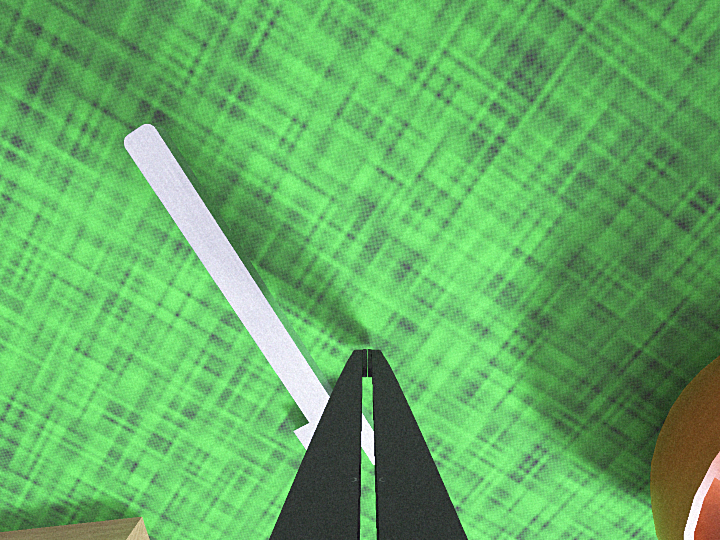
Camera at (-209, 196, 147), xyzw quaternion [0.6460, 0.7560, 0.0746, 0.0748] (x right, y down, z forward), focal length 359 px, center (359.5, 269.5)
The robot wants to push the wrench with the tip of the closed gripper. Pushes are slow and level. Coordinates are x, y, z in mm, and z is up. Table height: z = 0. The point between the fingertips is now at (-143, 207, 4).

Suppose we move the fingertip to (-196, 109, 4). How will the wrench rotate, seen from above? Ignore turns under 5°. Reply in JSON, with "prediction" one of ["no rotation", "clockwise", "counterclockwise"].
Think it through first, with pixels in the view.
The push goes from (367, 353) to (140, 192).
In the view, it goes mostly left.
The center of mass is at (271, 329).
The push's line passes above the center of mass.
Pushing left, above the center of mass, turns it counterclockwise.
Answer: {"prediction": "counterclockwise"}

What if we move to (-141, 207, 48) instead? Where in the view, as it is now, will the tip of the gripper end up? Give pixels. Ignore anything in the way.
(366, 422)
